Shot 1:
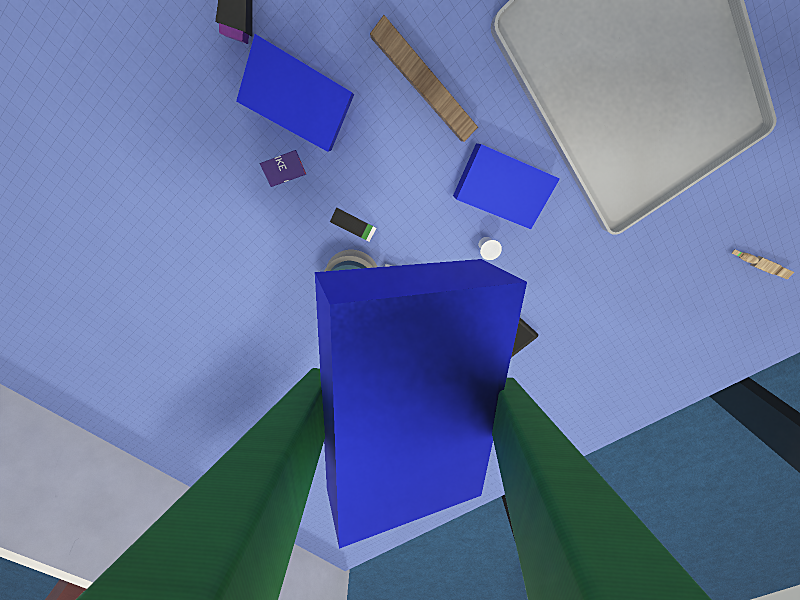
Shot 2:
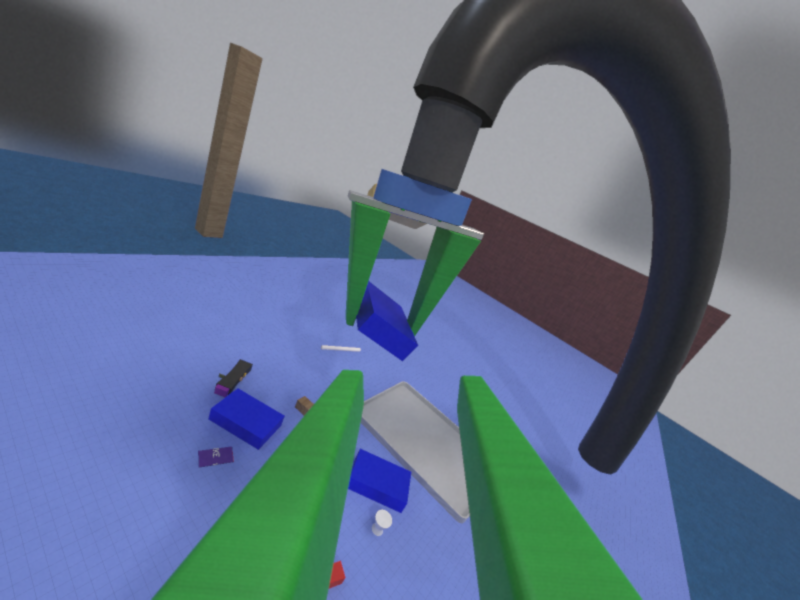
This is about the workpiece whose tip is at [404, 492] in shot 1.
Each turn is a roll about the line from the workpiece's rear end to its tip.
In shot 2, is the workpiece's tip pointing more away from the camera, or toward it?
toward
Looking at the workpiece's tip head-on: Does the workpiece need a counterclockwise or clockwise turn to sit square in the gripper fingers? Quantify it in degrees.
counterclockwise, 25 deg
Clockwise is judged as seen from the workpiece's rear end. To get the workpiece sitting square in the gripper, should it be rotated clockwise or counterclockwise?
clockwise
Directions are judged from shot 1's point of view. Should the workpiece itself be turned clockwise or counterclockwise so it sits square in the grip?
clockwise
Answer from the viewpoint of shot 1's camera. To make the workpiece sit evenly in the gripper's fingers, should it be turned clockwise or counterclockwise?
clockwise
